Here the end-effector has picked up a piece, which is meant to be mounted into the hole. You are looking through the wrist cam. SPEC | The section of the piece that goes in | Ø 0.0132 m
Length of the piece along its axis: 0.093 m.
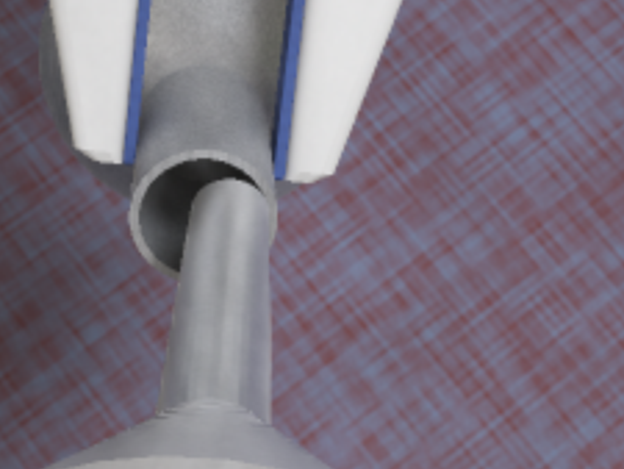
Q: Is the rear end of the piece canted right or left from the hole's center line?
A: left
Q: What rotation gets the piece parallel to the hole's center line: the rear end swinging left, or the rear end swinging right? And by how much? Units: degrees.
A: right, 4°
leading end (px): (229, 212)
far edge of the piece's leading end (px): (230, 245)
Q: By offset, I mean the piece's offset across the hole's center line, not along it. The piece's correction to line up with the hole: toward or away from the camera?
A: Away
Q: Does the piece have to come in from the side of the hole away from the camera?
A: No
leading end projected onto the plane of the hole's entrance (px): (229, 209)
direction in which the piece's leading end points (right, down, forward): [0.06, -0.54, 0.84]
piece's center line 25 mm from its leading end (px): (220, 323)
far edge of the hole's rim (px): (205, 276)
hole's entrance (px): (203, 218)
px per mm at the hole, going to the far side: 6.7
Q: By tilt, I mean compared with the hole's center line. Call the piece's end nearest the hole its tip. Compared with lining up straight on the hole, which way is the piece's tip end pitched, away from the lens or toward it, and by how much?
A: Toward the lens, 8°
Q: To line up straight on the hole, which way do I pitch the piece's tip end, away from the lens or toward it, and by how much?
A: Away from the lens, 8°
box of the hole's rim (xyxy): [138, 158, 268, 276]
